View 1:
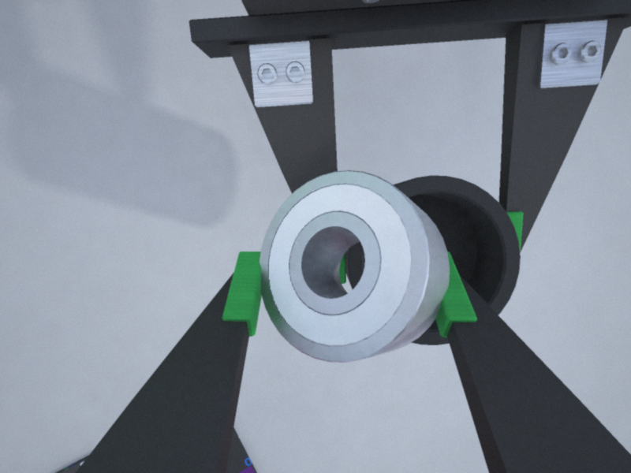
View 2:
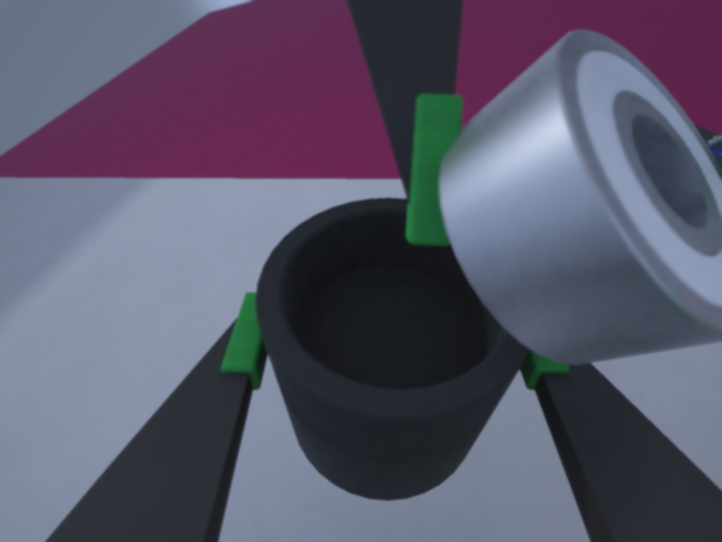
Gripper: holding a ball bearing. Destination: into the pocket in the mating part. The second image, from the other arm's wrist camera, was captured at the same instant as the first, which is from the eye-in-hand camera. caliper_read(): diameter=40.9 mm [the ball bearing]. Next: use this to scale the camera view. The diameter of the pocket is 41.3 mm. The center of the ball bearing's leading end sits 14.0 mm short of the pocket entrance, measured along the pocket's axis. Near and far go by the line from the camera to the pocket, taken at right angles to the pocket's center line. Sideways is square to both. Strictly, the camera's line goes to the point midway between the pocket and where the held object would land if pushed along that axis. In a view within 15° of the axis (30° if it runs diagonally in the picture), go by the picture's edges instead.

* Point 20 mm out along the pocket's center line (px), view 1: (461, 275)
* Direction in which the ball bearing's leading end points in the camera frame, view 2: [-0.50, 0.34, 0.80]
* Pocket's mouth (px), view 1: (434, 262)
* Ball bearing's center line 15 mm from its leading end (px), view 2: (643, 183)
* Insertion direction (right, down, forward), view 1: [0.01, -0.08, 1.00]
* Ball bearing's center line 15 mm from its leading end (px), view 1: (338, 263)
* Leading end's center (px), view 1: (366, 270)

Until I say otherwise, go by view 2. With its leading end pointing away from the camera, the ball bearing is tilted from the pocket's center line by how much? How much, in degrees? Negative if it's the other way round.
6
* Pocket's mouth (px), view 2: (394, 282)
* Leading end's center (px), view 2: (541, 232)

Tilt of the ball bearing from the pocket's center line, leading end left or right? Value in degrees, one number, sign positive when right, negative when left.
-34

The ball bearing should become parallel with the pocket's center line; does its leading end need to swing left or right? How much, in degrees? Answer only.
Right, 34 deg
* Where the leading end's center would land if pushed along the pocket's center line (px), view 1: (359, 261)
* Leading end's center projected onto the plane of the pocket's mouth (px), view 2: (515, 288)
